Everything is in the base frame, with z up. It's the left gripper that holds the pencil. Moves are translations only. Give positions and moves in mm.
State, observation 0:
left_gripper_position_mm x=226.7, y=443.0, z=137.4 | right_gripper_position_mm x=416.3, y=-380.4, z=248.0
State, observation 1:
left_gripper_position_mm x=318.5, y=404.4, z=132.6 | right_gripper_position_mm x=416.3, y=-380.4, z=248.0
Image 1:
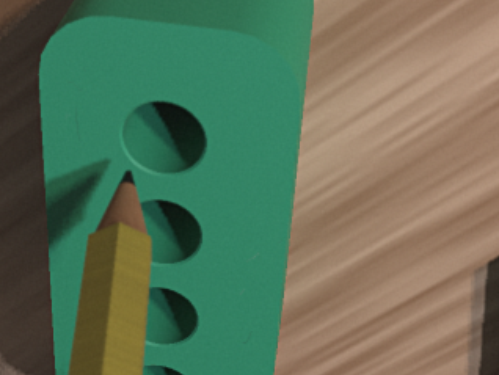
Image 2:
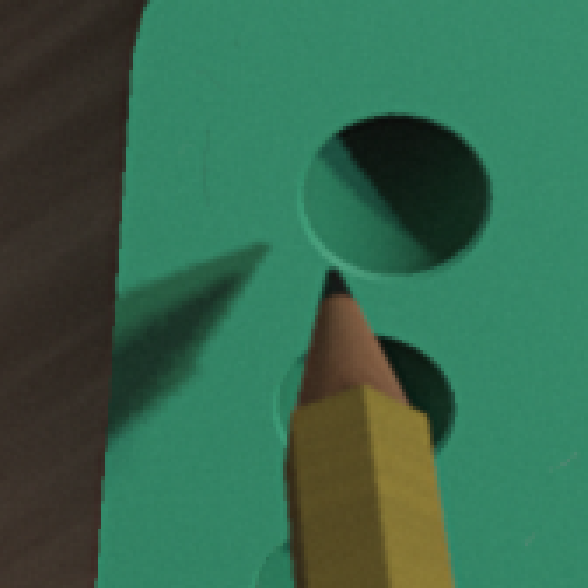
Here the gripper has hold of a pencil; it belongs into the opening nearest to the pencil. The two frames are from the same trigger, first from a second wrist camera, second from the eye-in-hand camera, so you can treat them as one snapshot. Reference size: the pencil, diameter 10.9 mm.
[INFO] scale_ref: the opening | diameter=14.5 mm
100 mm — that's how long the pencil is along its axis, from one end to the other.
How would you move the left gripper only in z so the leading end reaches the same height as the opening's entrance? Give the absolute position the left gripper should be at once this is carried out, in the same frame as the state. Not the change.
x=318.5, y=404.4, z=123.7
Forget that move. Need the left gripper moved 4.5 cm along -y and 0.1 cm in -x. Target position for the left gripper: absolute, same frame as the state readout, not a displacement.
x=317.5, y=359.4, z=132.6
